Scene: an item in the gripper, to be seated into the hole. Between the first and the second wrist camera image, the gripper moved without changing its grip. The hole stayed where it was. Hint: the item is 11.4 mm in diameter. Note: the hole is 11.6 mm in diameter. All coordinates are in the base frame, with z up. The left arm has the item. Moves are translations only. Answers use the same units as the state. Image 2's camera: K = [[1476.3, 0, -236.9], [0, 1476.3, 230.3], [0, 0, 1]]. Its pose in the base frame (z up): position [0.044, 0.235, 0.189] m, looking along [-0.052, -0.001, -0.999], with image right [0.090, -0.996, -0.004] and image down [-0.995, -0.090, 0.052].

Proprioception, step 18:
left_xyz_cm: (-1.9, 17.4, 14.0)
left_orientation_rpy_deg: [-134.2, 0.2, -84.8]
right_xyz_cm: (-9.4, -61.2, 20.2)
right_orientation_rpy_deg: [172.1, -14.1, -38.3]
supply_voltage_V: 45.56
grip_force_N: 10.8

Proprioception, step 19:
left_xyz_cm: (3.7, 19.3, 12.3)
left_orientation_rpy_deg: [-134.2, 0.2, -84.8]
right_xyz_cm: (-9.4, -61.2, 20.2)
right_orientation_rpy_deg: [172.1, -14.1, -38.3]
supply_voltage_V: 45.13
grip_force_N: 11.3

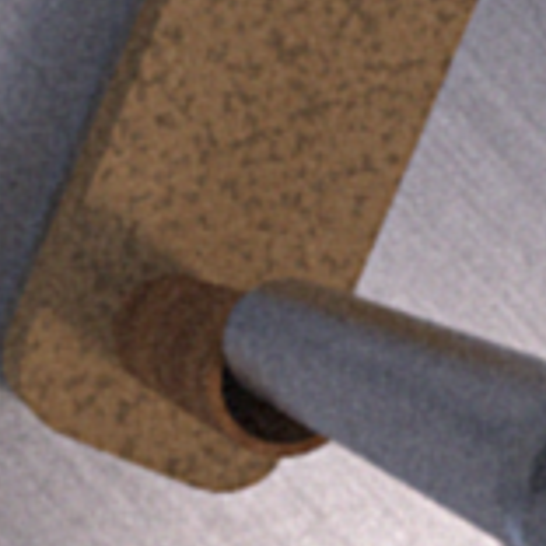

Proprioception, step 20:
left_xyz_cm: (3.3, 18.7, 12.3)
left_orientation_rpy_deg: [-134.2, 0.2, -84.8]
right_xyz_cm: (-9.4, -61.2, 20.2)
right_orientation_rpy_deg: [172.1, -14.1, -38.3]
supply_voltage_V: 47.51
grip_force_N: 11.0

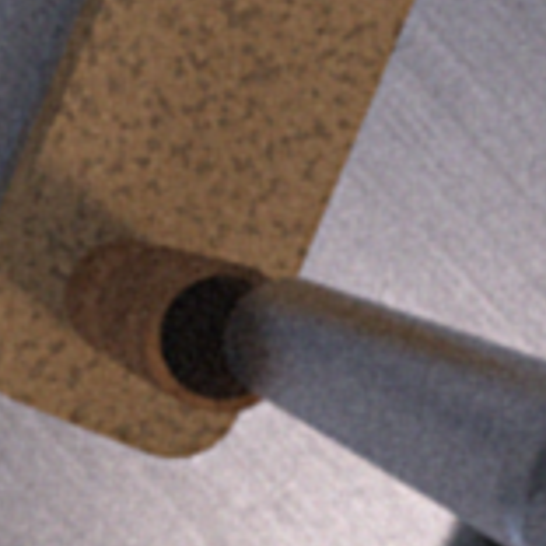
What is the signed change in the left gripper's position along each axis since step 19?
(-0.4, -0.6, 0.0)
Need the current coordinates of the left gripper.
(3.3, 18.7, 12.3)
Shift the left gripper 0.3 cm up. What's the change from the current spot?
(0.0, 0.0, 0.3)
